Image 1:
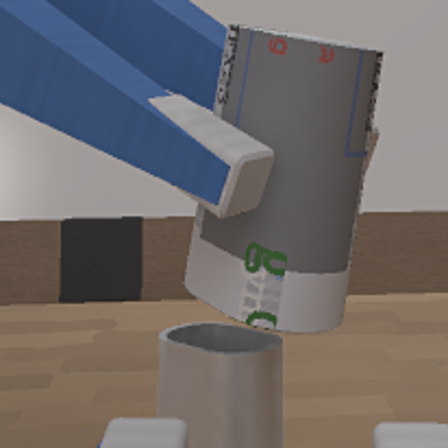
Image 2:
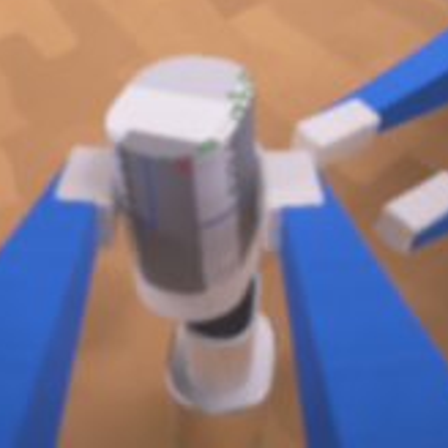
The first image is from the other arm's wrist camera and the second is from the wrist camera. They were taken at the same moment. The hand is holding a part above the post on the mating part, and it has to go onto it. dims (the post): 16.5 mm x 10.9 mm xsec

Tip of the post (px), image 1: (220, 337)
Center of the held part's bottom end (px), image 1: (261, 302)
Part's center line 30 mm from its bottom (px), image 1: (300, 62)
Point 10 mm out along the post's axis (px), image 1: (220, 252)
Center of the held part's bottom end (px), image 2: (199, 267)
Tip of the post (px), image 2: (222, 299)
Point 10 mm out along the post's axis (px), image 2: (222, 269)
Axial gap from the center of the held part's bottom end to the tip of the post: 3.8 mm
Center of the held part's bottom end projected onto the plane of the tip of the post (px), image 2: (199, 279)
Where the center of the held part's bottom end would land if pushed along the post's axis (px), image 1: (261, 335)

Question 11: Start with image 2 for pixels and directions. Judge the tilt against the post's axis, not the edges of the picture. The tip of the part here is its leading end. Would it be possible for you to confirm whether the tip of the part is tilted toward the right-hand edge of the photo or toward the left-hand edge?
It is tilted toward the right-hand edge.

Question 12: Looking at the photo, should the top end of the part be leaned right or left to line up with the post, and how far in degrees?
Right, 3°

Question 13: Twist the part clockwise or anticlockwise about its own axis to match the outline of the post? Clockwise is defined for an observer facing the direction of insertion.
Anticlockwise

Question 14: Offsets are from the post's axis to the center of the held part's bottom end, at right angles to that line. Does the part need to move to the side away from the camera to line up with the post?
No

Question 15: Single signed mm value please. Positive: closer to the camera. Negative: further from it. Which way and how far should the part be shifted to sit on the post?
3.9

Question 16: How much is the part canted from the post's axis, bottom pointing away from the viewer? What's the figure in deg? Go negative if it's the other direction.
-10

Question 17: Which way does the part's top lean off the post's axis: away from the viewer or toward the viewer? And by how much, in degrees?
Away, 10°

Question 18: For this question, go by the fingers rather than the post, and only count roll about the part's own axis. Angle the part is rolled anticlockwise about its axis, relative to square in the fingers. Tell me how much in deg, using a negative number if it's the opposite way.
-20

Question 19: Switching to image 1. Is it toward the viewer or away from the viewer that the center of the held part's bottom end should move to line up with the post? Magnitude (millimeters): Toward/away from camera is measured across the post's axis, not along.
Toward, 0.6 mm

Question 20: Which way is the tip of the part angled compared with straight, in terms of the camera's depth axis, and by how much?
Away from the camera, 3°

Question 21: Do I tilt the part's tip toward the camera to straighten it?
Yes.
